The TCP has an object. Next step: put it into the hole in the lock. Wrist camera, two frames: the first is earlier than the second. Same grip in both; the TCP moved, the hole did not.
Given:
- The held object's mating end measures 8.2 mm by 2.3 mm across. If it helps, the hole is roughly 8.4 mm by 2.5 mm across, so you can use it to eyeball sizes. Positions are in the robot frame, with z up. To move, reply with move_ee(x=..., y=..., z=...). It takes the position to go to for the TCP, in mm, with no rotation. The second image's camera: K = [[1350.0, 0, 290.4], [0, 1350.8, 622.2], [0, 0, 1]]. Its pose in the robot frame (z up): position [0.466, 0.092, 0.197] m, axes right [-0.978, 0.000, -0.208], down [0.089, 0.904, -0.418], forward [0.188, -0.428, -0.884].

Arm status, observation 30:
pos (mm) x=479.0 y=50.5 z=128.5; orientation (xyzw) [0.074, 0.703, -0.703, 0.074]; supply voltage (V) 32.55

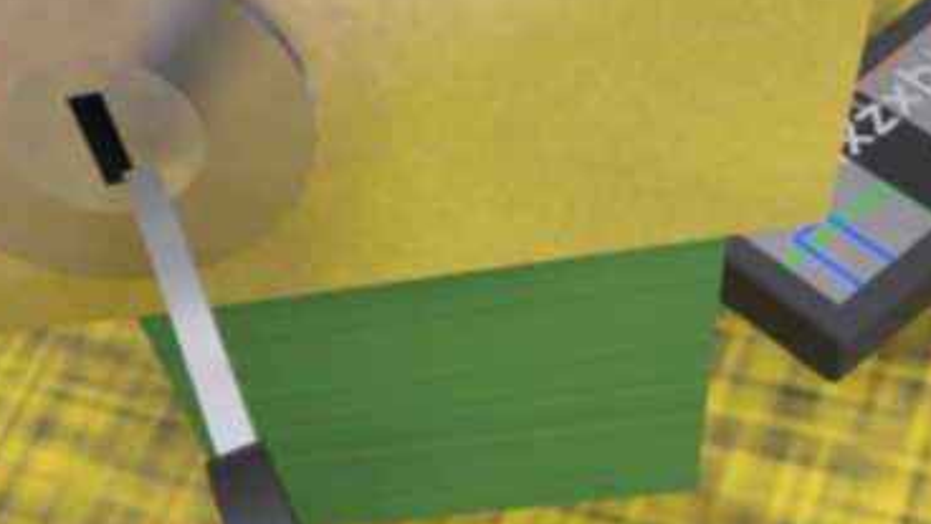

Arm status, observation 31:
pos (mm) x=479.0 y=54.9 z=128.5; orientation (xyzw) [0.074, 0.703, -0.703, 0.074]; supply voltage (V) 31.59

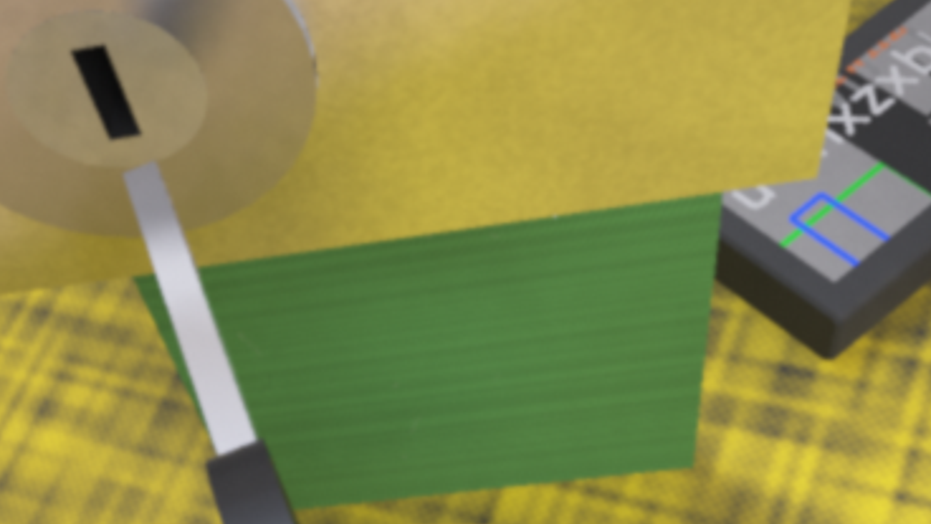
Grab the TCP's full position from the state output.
x=479.0 y=54.9 z=128.5
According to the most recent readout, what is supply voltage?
31.59 V
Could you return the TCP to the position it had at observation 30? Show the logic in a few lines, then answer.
Now at x=479.0 y=54.9 z=128.5
Move by x=0.0 y=-4.4 z=0.0
x: 479.0 + 0.0 = 479.0
y: 54.9 - 4.4 = 50.5
z: 128.5 + 0.0 = 128.5
Final answer: move_ee(x=479.0, y=50.5, z=128.5)
